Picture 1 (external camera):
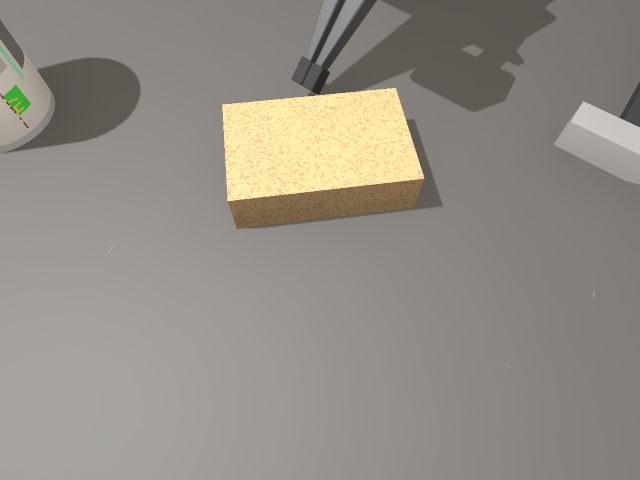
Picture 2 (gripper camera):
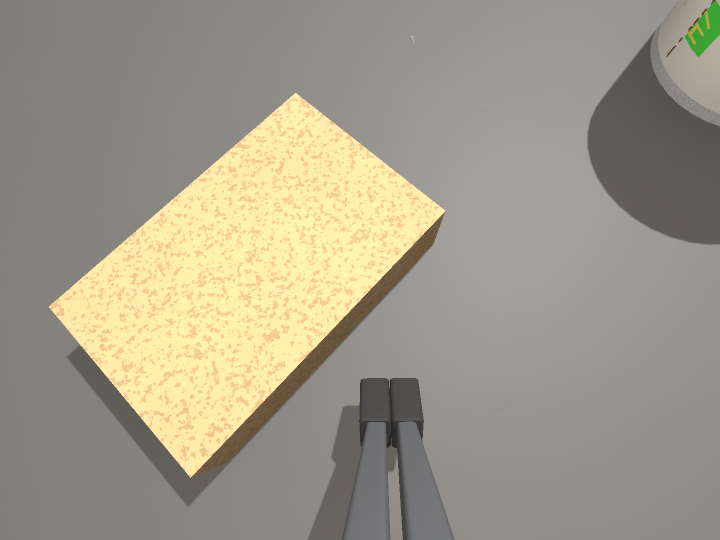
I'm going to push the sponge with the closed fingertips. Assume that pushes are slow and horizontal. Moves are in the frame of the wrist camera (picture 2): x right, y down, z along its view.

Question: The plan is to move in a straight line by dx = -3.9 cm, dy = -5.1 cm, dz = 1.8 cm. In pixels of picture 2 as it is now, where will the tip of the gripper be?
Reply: (269, 224)

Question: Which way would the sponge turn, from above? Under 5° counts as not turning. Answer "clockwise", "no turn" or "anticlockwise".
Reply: anticlockwise
